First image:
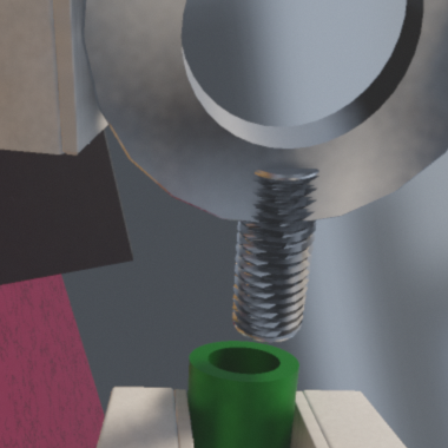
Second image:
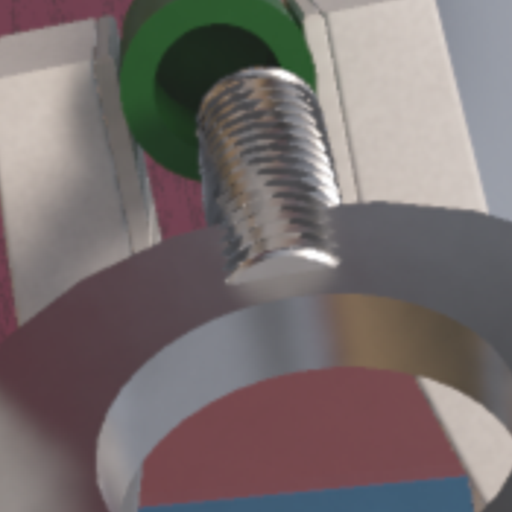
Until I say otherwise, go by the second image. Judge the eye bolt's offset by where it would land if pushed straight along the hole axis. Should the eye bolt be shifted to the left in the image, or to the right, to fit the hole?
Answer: It should be shifted to the left.
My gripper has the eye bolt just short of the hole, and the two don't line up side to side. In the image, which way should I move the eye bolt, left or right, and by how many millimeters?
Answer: Left, 2.8 mm
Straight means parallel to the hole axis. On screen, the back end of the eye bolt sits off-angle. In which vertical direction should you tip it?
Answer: Up
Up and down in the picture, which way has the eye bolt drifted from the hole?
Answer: Down
